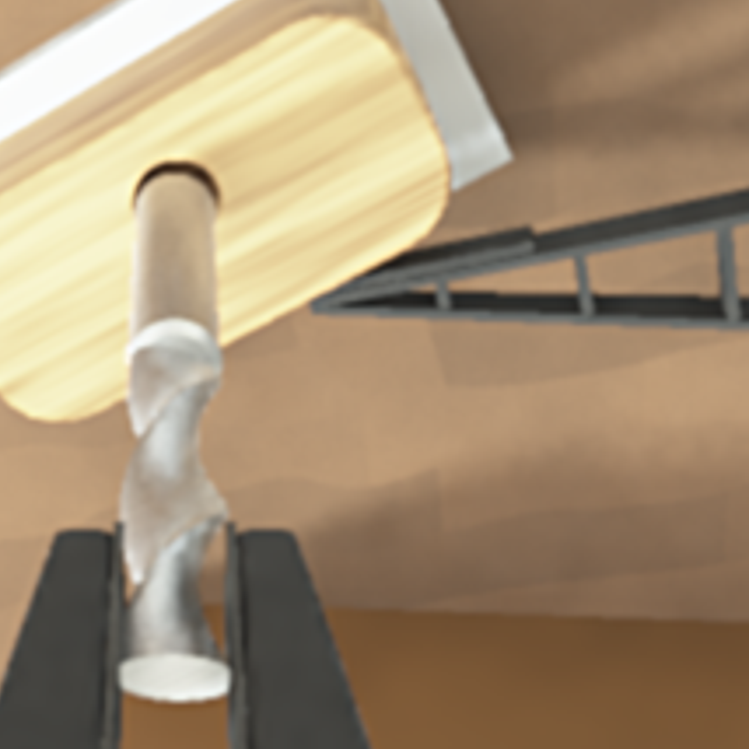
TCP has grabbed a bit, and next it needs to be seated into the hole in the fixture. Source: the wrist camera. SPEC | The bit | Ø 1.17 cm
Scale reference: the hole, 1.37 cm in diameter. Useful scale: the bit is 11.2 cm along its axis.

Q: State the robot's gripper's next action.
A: It's lined up and straight, so slide it straight in.
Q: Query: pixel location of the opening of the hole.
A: (176, 202)
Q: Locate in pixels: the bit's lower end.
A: (174, 209)
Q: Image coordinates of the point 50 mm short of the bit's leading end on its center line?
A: (174, 367)
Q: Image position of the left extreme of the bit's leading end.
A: (143, 209)
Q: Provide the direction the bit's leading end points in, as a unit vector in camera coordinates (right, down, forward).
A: [0.00, -0.59, 0.80]
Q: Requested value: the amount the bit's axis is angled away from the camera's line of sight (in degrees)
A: 22.1 degrees
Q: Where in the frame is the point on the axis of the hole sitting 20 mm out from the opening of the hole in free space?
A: (176, 257)
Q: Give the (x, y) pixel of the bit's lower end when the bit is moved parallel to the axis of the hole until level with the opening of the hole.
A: (174, 201)
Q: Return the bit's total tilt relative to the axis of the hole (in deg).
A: 0.2 degrees
